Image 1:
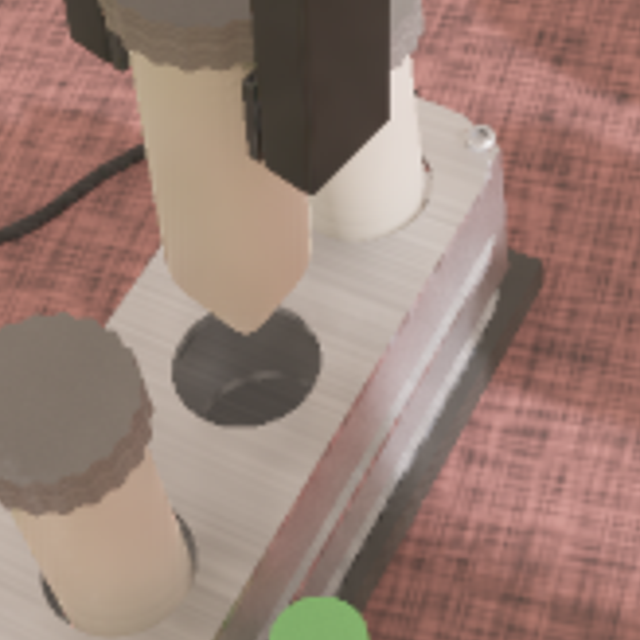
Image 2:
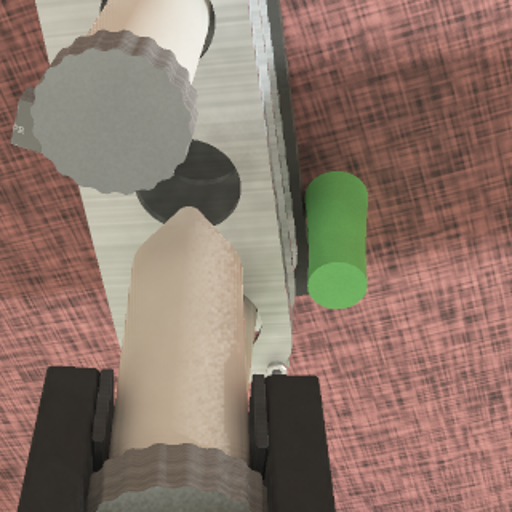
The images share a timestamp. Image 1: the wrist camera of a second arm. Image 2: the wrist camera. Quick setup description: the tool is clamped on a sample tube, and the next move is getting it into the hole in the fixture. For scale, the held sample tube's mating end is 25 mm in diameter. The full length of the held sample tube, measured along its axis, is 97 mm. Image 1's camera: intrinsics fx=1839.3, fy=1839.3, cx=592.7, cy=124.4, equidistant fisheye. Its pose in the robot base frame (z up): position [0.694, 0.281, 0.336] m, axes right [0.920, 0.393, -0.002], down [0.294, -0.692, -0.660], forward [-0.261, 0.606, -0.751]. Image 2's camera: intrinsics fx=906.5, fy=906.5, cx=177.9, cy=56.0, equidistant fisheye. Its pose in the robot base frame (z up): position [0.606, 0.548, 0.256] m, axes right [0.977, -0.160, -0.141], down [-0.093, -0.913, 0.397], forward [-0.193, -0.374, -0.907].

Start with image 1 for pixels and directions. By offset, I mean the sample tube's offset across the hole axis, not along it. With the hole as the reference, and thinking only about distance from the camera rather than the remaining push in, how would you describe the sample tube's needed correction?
Further from the camera

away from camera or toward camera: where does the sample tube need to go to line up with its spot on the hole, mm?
away from camera, 1.5 mm

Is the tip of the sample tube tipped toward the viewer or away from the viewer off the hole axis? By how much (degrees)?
5 degrees away

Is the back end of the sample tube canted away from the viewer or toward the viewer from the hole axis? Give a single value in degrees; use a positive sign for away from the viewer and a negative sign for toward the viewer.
-5

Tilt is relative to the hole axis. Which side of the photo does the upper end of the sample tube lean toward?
The right.
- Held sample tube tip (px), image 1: [246, 318]
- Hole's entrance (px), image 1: [246, 363]
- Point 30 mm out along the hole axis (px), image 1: [220, 266]
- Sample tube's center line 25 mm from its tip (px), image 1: [236, 239]
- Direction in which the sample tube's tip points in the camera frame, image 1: [-0.09, 0.61, 0.79]
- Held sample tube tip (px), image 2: [188, 217]
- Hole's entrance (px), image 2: [187, 186]
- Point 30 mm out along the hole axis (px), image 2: [170, 252]
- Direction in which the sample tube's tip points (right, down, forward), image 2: [0.03, -0.40, 0.92]
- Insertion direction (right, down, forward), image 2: [0.14, -0.40, 0.91]
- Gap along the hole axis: 15.7 mm
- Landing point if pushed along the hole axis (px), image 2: [196, 184]
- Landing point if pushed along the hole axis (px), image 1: [259, 366]
